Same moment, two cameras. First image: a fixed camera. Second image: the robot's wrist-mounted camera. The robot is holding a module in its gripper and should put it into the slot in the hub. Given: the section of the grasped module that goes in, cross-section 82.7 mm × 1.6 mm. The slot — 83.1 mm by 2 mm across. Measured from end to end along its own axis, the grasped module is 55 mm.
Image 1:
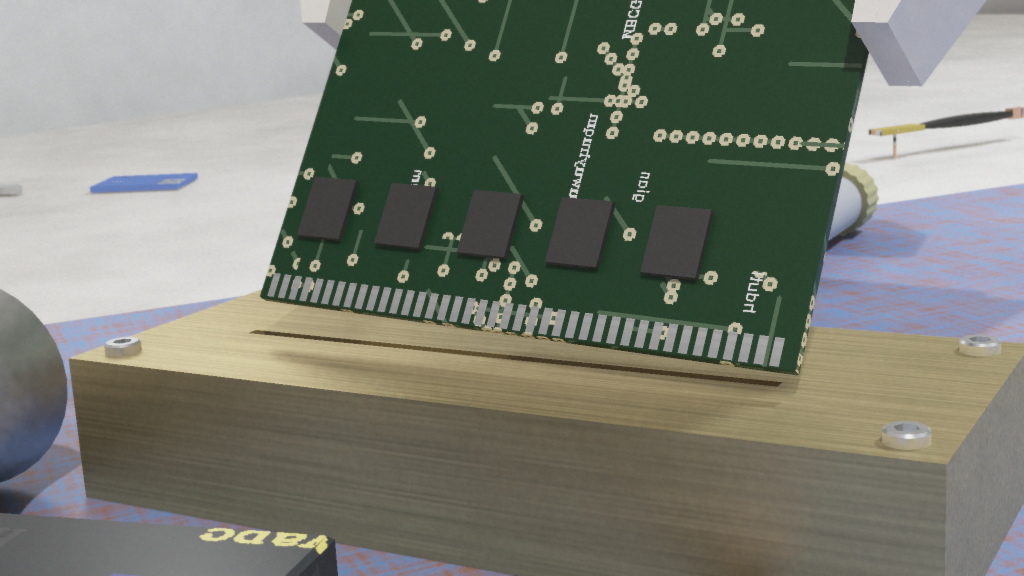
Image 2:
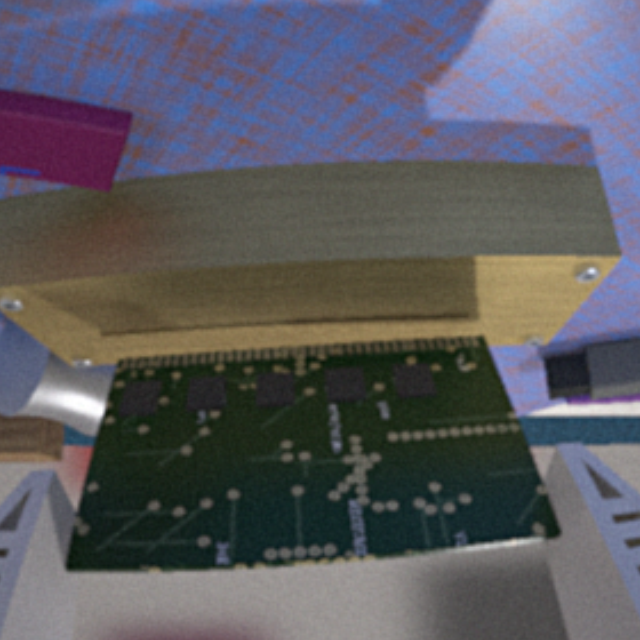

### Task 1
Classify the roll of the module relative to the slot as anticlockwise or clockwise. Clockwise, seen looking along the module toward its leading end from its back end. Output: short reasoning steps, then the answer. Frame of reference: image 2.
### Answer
Across its leading end, its midline runs from [127, 360] to [475, 337]
Matched to the slot, that would run from [128, 364] to [475, 333]
So it's rolled about 2° clockwise
Answer: Clockwise
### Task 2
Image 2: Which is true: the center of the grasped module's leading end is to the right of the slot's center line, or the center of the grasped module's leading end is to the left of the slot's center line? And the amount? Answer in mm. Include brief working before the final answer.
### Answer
Leading end at [300, 347], slot at [279, 323]
Gap along the axis ≈ 4.5 mm
Pushed straight in, it lands at [300, 328]
Its miss has a component of 20.6 px to the right
Scale that way ≈ 4.55 px/mm
Offset = 20.6 / 4.55 = 4.5 mm
Answer: Right, 4.5 mm
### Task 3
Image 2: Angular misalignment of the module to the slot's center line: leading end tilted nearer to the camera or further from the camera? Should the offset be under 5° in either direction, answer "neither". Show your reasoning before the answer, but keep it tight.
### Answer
If it were straight, the module would be seen about 70° from end-on
It's seen about 38° from end-on
Its back end leans 70 - 38 = 32° nearer to the camera, so its leading end points further from the camera
Answer: Further
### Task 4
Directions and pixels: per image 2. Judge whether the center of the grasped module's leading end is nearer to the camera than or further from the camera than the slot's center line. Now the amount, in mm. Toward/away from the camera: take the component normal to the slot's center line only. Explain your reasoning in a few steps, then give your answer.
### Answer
Image 2: leading end at [300, 347], slot at [279, 323]
Image 1: leading end at [500, 332], slot at [489, 355]
Let g be the gap along the axis, d the offset away from image 2's camera, and s the offset to the right in image 2
s ≈ 4.5 mm
In image 2 it looks 5.5 mm out along the axis: 0.93 g + 0.38 d - 0.01 s = 5.5
In image 1 it looks 2.9 mm out along the axis: 0.96 g - 0.22 d - 0.16 s = 2.9
Solving: g = 4.6 mm, d = 3.4 mm
Answer: Further, 3.4 mm
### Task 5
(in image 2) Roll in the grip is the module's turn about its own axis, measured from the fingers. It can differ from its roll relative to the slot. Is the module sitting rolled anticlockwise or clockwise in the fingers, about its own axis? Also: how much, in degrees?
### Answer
Anticlockwise, 1°
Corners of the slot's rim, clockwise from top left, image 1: [256, 333], [264, 330], [770, 380], [765, 385]
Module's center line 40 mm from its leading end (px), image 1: [573, 62]
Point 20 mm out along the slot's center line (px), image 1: [481, 212]
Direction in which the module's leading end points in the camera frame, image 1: [-0.25, 0.94, -0.23]
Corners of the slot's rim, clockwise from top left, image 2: [105, 332], [462, 314], [461, 317], [108, 335]
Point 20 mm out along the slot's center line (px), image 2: [280, 413]
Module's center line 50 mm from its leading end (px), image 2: [310, 539]
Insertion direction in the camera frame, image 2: [-0.06, -0.96, 0.27]
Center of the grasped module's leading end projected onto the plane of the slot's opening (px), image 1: [502, 365]
